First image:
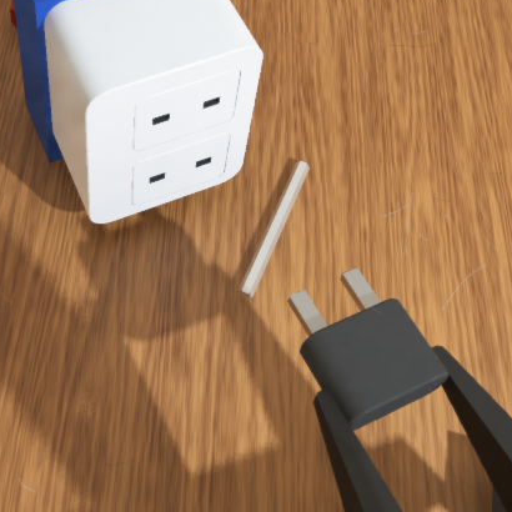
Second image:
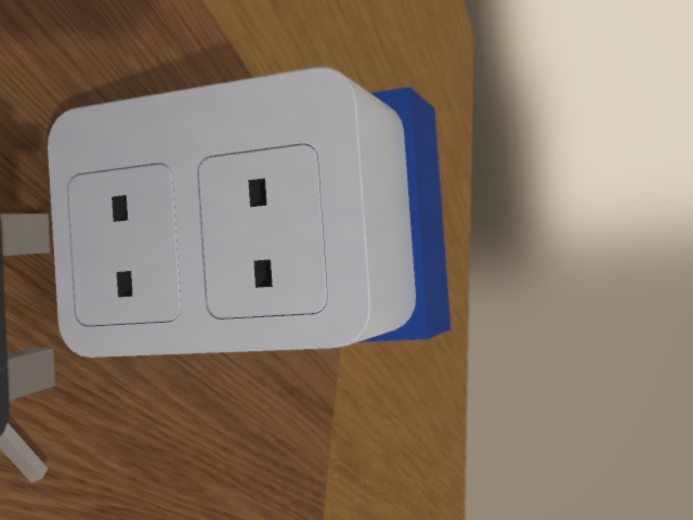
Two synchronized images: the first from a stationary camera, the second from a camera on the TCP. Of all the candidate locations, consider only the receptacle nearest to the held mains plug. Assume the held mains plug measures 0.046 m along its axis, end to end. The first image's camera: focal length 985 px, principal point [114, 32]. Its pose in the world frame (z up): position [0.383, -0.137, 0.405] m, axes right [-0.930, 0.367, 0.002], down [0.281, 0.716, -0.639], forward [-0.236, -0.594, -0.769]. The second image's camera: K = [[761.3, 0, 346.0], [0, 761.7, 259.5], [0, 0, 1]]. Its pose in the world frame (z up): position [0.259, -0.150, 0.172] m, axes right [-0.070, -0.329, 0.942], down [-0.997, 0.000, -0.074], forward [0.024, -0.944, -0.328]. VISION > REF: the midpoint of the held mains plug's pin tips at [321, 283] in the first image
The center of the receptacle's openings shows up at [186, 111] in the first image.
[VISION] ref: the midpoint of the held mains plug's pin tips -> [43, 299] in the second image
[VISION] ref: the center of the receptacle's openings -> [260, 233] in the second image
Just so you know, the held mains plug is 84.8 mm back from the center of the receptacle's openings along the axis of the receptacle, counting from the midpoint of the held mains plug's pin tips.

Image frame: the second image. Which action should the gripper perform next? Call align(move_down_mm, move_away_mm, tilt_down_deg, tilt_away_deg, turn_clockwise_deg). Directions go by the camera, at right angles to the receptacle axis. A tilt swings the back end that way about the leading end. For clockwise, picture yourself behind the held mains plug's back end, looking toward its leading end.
align(-13.9, 1.4, -3, 0, -4)
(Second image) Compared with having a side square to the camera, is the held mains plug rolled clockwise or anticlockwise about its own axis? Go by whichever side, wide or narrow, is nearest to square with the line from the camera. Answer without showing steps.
clockwise
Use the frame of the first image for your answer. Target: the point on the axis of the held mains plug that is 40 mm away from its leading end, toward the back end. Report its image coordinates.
[388, 386]
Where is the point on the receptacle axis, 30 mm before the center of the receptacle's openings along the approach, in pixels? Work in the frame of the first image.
[218, 171]
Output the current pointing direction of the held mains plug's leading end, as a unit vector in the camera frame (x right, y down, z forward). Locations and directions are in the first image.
[-0.42, -0.70, 0.58]
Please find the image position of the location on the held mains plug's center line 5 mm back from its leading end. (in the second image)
[21, 303]
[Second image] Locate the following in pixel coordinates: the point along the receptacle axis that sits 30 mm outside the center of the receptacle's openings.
[204, 228]
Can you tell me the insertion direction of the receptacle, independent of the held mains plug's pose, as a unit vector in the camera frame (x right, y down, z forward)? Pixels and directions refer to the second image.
[0.33, 0.00, 0.94]
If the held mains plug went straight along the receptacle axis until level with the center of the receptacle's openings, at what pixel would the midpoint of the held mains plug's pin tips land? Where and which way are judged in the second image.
[264, 284]
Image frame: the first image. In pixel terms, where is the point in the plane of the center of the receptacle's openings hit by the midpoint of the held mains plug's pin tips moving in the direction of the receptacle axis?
[218, 100]
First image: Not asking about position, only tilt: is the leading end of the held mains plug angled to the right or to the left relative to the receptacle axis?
left
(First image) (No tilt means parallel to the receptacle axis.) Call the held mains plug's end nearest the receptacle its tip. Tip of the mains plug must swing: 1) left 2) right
2
